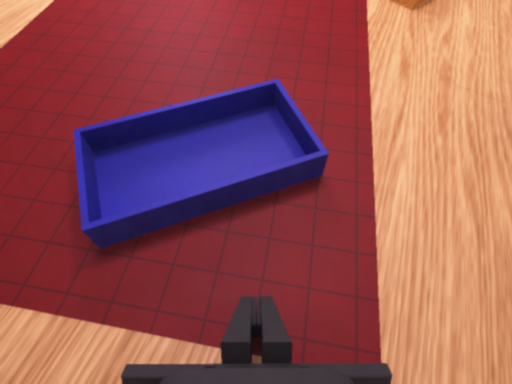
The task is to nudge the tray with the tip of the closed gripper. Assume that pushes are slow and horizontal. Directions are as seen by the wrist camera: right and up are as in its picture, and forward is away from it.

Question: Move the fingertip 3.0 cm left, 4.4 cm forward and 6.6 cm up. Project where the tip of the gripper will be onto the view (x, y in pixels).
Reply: (211, 180)

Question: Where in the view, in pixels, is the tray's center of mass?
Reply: (201, 157)

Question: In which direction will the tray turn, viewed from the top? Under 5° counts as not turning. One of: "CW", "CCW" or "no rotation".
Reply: no rotation

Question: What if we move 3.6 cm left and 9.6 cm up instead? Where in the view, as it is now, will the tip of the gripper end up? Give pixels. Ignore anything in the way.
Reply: (188, 121)

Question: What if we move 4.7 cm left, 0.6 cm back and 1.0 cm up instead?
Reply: (163, 286)

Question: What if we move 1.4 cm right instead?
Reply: (282, 302)

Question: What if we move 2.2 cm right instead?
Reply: (297, 302)
